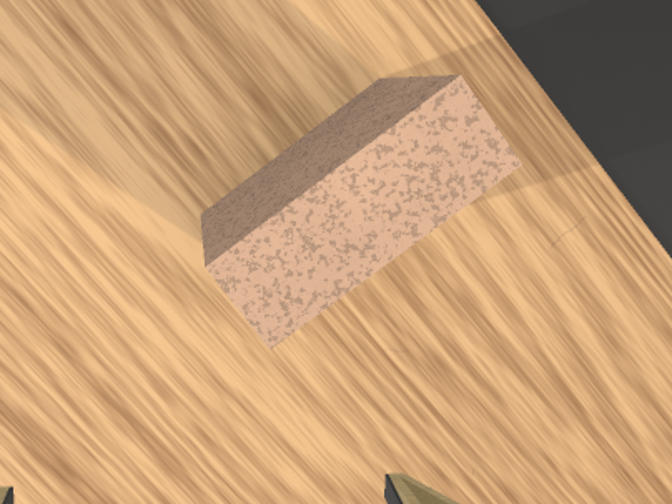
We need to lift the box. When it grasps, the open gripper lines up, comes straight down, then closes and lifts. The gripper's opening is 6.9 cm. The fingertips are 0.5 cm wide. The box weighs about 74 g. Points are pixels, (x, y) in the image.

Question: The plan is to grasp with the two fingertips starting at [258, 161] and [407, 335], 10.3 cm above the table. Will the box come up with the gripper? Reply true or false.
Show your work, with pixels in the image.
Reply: Way in: clear.
Between the pads: nothing. They close 0.5 cm short of it.
Answer: false
